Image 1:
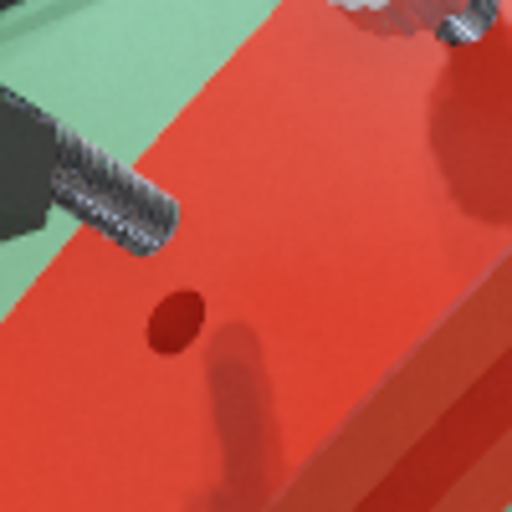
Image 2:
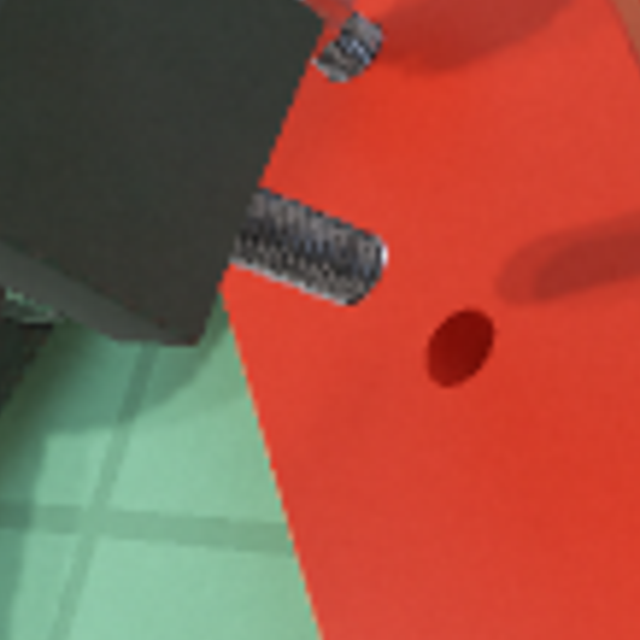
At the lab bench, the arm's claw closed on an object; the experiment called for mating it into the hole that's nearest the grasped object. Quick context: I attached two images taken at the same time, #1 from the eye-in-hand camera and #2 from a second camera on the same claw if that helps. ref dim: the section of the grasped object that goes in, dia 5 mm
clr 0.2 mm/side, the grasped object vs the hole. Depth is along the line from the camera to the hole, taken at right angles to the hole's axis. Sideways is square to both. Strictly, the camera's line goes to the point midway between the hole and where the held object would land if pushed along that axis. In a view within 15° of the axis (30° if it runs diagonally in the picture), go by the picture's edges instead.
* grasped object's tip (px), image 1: (157, 228)
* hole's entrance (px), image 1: (175, 322)
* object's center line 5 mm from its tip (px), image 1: (107, 196)
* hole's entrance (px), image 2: (459, 347)
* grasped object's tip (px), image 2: (360, 270)
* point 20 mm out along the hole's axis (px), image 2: (241, 215)
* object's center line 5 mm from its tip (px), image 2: (299, 245)
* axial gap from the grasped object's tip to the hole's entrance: 6 mm
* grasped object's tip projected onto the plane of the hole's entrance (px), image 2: (421, 308)
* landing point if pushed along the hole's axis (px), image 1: (209, 261)

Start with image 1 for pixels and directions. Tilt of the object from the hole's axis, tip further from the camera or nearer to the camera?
nearer

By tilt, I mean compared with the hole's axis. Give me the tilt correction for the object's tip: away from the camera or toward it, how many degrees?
Away from the camera, 8°

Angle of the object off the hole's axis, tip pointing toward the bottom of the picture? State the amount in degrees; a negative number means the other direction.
+1

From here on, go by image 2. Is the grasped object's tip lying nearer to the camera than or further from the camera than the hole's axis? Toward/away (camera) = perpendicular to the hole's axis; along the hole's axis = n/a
further

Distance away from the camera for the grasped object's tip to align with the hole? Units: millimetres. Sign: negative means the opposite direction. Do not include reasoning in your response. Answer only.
-5
